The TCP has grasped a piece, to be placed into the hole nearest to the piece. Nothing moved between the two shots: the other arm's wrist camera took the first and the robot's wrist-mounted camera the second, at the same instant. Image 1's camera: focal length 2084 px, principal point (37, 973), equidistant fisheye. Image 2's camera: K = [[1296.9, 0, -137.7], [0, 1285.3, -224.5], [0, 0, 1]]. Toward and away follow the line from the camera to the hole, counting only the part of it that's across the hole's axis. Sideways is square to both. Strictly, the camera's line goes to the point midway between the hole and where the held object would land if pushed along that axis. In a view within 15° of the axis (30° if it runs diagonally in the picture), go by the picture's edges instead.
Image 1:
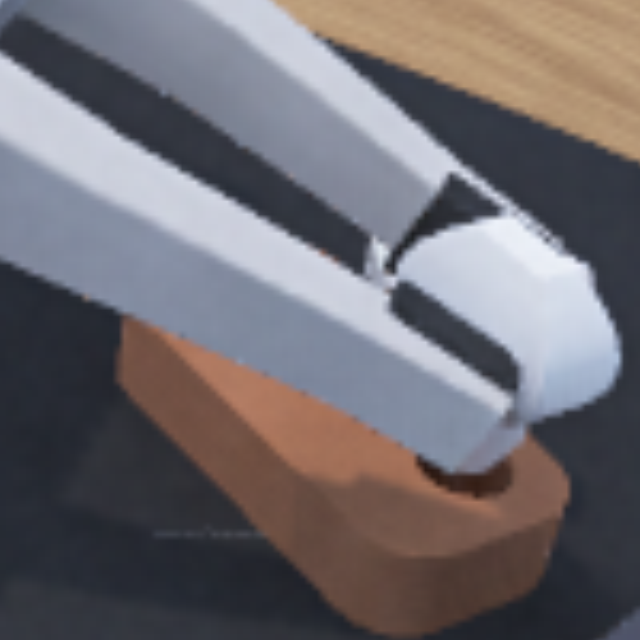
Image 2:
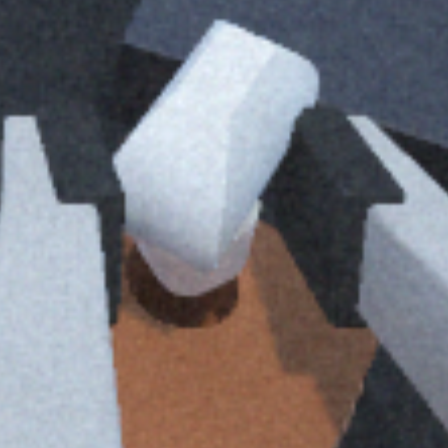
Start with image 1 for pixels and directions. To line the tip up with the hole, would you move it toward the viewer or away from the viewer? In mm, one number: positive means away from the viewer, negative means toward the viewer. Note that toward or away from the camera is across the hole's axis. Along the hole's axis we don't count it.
0
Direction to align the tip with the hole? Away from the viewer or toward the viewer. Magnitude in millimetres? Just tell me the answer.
0 mm
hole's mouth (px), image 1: (464, 462)
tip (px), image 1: (466, 456)
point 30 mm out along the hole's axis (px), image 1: (518, 276)
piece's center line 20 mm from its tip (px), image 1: (501, 334)
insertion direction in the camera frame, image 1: [-0.08, 0.58, 0.81]
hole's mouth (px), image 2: (181, 277)
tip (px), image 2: (183, 271)
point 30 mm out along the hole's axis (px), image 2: (220, 99)
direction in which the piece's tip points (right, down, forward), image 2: [0.00, 0.84, 0.55]
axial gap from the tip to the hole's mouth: 1 mm
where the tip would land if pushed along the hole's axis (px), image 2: (182, 277)
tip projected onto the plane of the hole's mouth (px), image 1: (464, 463)
